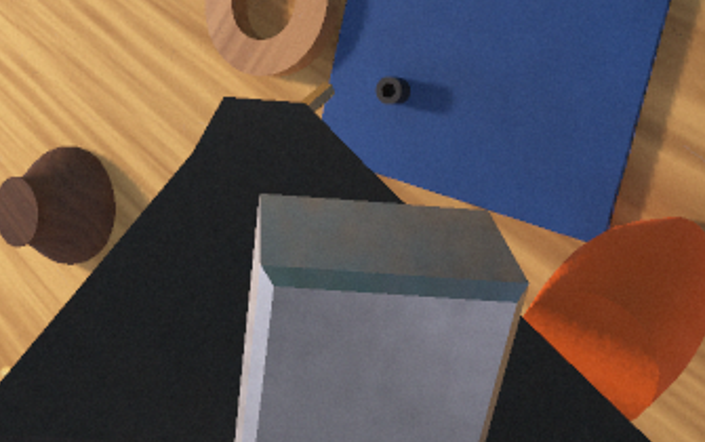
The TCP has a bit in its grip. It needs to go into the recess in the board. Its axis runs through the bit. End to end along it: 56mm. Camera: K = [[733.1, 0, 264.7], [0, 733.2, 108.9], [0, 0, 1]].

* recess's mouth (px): (388, 90)
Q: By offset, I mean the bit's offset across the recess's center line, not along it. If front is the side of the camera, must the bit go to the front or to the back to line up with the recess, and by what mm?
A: To the back, 3.1 mm.
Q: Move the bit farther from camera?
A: Yes
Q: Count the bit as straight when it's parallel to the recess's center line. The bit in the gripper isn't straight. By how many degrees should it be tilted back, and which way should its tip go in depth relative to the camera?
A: 10.8°, tip toward the camera
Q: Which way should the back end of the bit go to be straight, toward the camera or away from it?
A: Away from the camera, by 10.8°.
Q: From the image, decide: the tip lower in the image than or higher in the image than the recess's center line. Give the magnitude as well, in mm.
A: 0.7 mm lower
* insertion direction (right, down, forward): [0.58, 0.00, 0.81]
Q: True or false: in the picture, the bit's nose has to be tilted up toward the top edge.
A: False
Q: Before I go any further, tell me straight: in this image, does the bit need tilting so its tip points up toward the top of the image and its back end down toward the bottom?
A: No
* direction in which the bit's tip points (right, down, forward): [0.41, -0.32, 0.85]
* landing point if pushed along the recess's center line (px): (398, 93)
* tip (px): (327, 90)
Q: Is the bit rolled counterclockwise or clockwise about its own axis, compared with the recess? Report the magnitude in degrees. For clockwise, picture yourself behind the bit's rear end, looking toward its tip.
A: Hard to tell from this view: somewhere between 7.0° clockwise and 29.0° counterclockwise. A closer look or another angle would help.
